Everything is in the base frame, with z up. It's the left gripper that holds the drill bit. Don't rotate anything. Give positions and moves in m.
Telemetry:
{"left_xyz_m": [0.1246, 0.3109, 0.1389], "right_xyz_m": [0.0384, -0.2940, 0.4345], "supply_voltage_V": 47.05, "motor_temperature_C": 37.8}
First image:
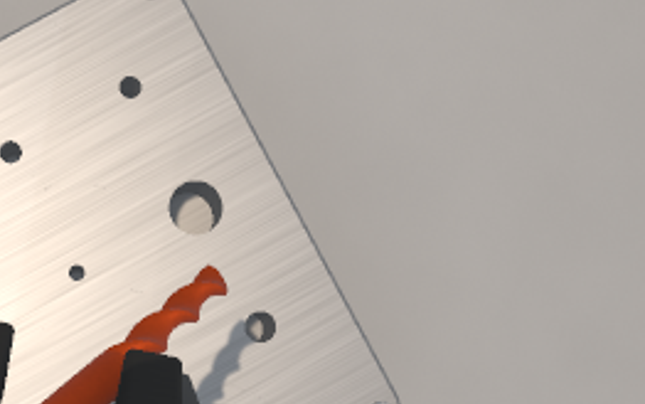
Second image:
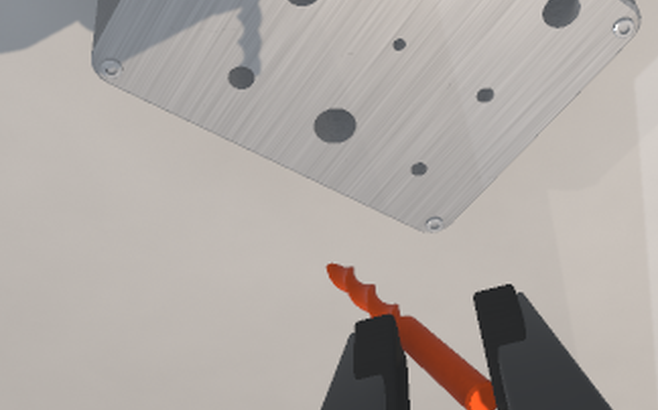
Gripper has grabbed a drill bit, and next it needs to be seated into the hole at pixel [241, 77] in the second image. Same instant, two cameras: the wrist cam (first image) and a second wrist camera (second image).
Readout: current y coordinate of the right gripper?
-0.2940 m

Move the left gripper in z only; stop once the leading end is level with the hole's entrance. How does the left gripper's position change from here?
[0.0000, 0.0000, -0.0749]

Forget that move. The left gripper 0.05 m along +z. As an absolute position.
[0.1246, 0.3109, 0.1889]
